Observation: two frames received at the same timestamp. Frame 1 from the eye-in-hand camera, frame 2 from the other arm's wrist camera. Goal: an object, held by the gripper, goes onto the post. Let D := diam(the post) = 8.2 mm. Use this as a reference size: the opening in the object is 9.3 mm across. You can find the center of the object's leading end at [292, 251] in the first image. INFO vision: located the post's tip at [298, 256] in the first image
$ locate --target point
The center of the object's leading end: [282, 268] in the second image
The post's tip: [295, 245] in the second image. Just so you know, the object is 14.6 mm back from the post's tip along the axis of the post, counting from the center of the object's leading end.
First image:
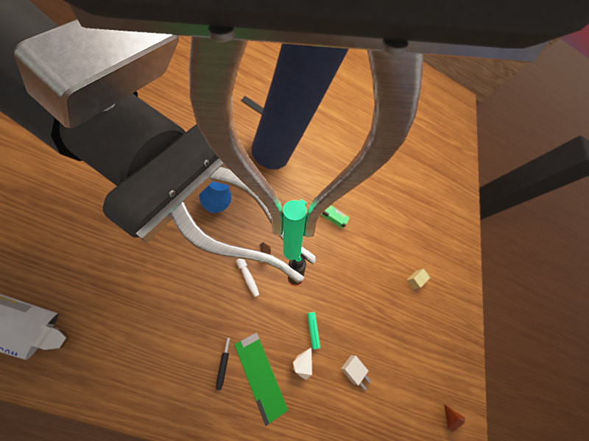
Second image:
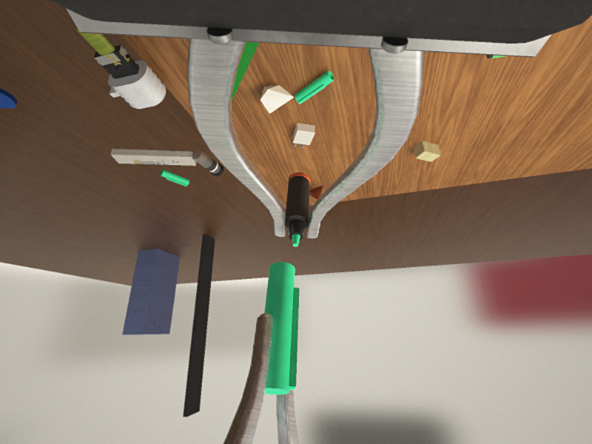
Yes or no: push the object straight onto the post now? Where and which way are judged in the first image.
No. Shift the object 4.5 mm right and 3.7 mm farther from the camera. Then push it straight on.
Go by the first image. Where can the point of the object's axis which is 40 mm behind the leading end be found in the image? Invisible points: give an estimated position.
[294, 218]
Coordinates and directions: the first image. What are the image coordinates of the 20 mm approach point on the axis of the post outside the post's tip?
[300, 243]
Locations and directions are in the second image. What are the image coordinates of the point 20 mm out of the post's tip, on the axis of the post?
[293, 282]
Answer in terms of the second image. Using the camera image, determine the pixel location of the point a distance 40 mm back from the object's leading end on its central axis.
[274, 365]
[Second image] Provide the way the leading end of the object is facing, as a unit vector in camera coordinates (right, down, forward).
[0.04, -0.76, 0.65]
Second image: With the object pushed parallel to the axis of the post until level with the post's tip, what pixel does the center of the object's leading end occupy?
[284, 241]
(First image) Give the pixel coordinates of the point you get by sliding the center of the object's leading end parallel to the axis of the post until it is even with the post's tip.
[291, 260]
